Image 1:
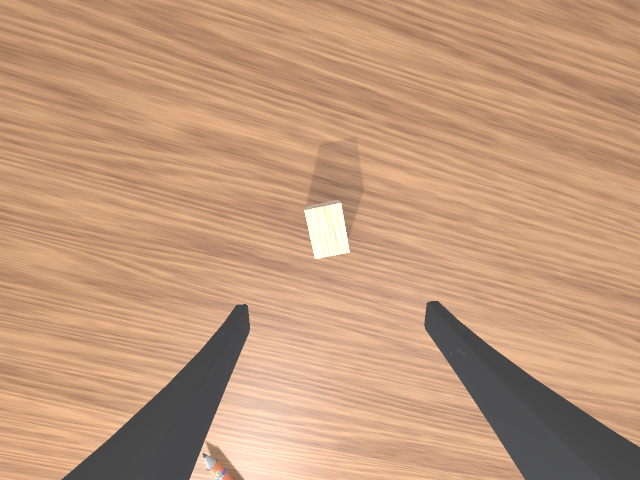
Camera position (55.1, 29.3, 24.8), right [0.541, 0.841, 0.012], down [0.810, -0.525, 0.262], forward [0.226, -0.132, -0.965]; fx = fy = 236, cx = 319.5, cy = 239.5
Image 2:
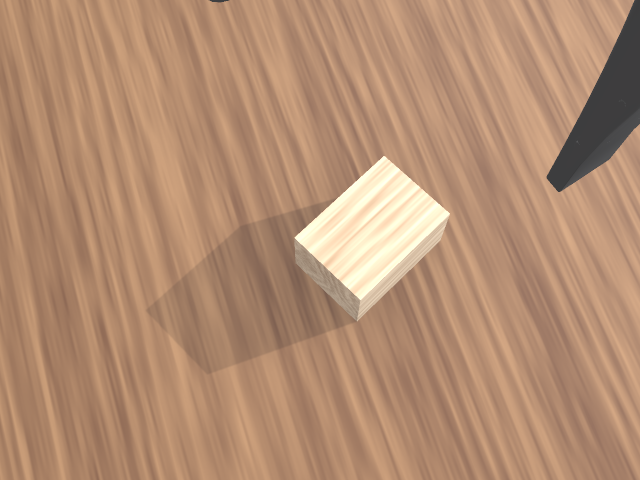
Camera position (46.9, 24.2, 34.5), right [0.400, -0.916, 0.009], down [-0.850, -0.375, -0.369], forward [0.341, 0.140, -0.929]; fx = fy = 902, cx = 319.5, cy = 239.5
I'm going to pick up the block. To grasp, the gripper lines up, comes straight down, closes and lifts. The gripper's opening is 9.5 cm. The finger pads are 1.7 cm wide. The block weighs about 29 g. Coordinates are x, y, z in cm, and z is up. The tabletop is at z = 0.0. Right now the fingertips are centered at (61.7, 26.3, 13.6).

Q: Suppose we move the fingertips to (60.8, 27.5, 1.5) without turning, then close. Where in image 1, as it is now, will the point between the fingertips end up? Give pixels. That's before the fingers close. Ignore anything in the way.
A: (333, 235)

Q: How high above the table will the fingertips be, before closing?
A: 1.5 cm

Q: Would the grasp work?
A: Yes.

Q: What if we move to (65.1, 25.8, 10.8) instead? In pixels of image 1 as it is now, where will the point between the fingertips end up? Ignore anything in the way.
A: (354, 331)

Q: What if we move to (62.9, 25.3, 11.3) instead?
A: (331, 316)

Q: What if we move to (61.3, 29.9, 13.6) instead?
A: (392, 275)

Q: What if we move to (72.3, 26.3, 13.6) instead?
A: (423, 436)
